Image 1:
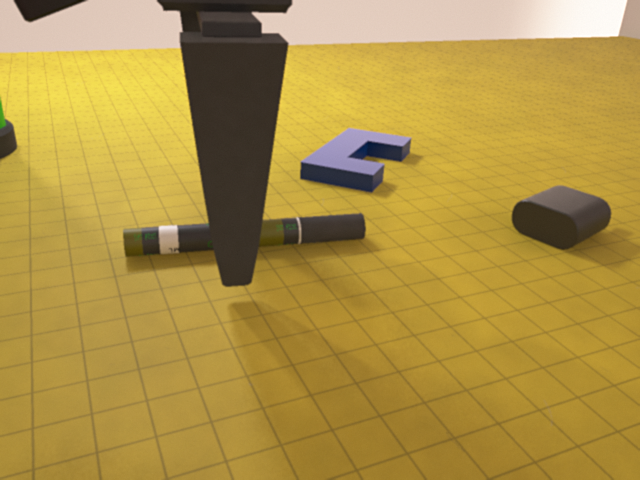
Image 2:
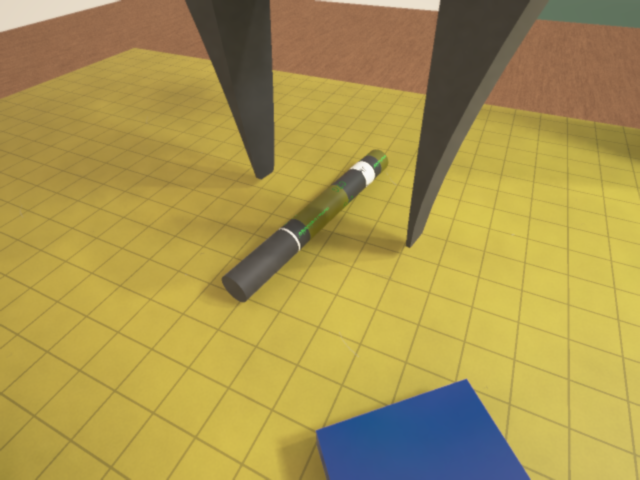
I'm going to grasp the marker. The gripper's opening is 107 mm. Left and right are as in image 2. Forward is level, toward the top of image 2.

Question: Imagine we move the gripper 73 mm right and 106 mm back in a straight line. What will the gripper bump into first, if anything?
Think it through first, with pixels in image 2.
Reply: Path of the gripper's tip: (331, 205) to (521, 368)
Height above the table: 6 mm to 6 mm
After 48 mm, a finger hits the marker at (313, 204).
Answer: The marker
